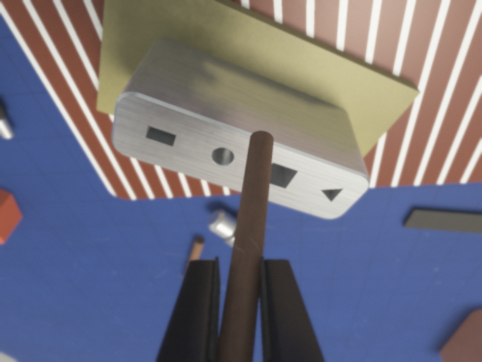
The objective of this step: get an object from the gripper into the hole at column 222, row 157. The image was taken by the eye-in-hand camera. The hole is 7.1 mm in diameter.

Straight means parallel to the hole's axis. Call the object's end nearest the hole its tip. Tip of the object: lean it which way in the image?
Left

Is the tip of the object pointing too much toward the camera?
Yes

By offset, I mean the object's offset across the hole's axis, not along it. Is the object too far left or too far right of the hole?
right

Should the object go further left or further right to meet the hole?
left

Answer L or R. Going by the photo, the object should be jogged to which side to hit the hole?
L

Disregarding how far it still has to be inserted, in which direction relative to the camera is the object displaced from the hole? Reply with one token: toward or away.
toward

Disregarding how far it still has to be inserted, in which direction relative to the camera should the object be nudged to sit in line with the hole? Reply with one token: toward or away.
away
